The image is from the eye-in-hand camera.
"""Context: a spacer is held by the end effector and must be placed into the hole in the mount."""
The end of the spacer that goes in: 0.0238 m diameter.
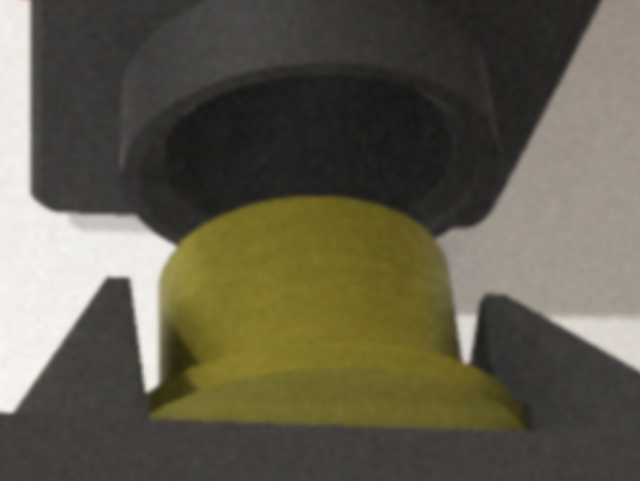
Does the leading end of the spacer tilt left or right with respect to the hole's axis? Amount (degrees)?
1° left

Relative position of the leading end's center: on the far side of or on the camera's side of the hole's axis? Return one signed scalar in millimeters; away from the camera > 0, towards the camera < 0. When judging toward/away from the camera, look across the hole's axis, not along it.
+2.5

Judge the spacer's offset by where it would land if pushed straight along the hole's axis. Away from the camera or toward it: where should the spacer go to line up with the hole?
Toward it

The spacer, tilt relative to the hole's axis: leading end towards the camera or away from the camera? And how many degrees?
8° away

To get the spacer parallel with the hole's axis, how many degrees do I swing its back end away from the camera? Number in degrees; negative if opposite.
+8

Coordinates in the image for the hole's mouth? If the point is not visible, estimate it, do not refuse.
(311, 178)

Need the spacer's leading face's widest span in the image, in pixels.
292

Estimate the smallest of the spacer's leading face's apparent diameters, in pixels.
172

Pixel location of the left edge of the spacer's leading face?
(158, 302)

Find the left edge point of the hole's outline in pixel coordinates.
(164, 189)

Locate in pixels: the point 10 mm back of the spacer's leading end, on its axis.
(311, 396)

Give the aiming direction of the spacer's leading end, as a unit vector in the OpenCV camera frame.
[0.04, -0.80, 0.60]

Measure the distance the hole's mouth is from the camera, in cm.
11.4 cm

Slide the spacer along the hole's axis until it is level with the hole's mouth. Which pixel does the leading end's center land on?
(297, 195)
